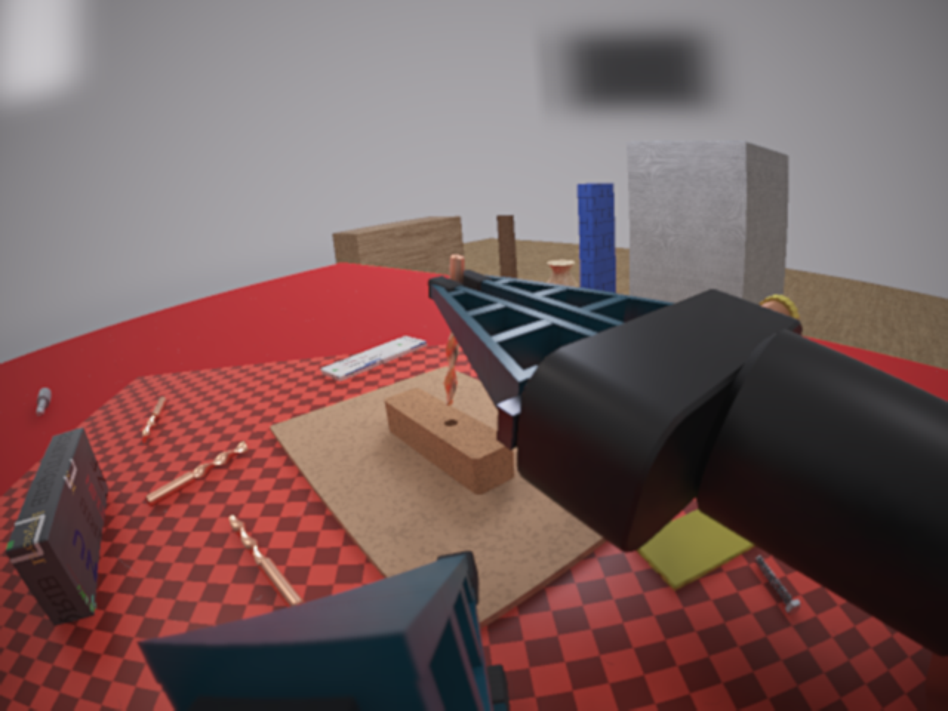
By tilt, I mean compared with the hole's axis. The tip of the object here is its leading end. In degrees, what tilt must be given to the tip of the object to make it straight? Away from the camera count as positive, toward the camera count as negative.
+4°
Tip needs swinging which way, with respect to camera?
Away from the camera.
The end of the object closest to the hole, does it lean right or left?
It leans left.
